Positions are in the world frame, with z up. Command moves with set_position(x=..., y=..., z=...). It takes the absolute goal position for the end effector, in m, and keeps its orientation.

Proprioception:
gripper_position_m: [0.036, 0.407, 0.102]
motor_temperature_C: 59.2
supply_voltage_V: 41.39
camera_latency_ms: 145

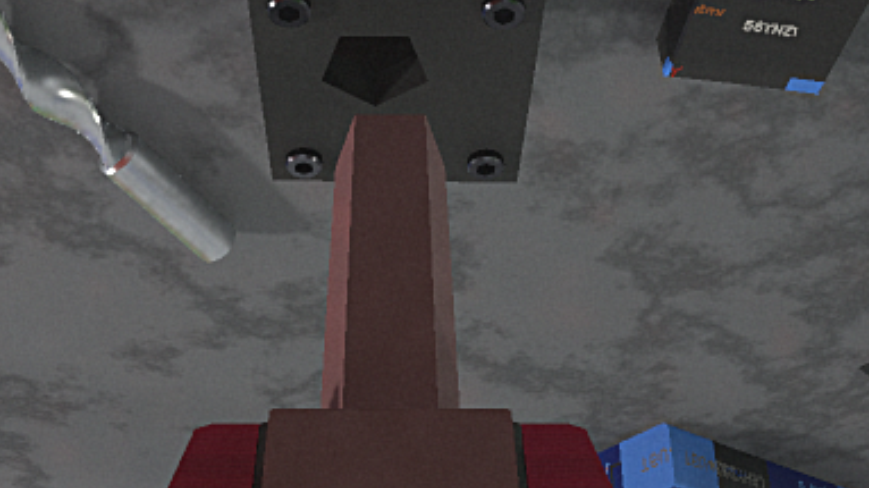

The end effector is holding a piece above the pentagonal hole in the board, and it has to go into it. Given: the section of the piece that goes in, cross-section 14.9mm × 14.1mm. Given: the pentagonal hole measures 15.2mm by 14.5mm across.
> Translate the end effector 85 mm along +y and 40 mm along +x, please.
set_position(x=0.076, y=0.492, z=0.102)
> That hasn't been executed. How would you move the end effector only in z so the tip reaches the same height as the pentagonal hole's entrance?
set_position(x=0.036, y=0.407, z=0.089)
